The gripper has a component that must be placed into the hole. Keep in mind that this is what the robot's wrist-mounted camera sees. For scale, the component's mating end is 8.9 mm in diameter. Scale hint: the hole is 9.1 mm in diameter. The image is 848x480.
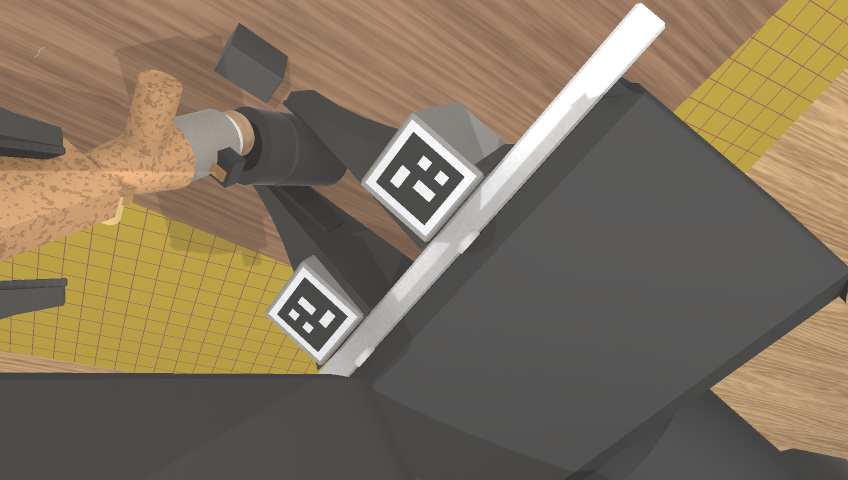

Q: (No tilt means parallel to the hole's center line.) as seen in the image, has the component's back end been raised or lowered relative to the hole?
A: it's been lowered.
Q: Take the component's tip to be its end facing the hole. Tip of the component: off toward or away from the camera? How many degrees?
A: Away, 8.7°
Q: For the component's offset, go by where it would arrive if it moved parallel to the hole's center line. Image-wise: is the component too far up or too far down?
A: Too far up
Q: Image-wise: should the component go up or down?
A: Down
